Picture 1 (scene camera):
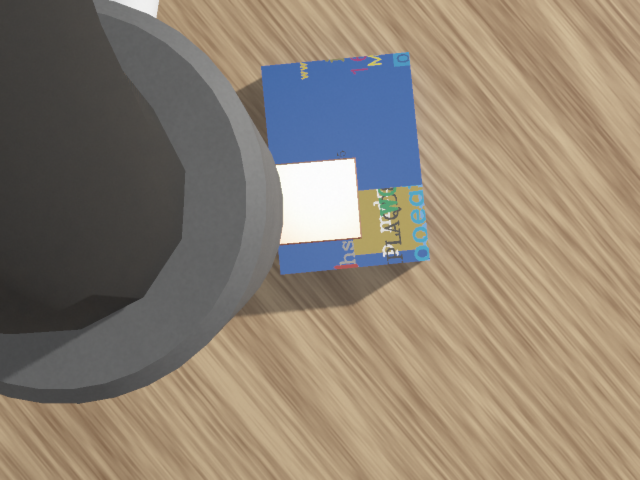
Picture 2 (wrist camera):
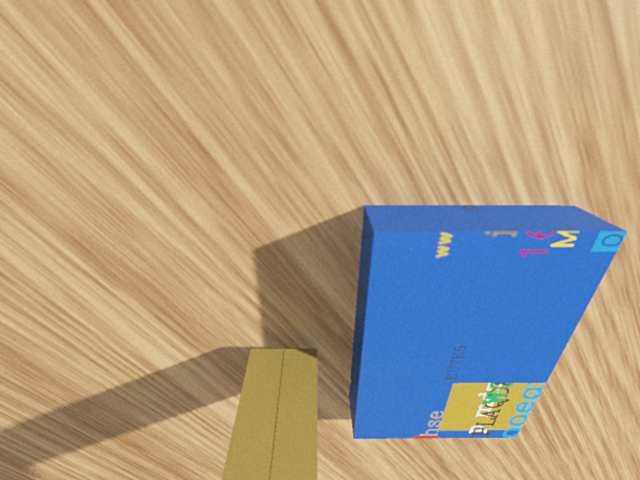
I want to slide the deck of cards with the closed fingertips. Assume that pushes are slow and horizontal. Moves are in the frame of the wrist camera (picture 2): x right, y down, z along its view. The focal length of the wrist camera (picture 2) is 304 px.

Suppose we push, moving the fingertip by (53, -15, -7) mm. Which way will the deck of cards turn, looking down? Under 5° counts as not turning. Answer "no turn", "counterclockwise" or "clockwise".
no turn

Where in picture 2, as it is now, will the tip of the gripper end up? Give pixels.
(440, 325)

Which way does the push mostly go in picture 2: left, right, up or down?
right

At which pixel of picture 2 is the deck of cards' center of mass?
(450, 336)
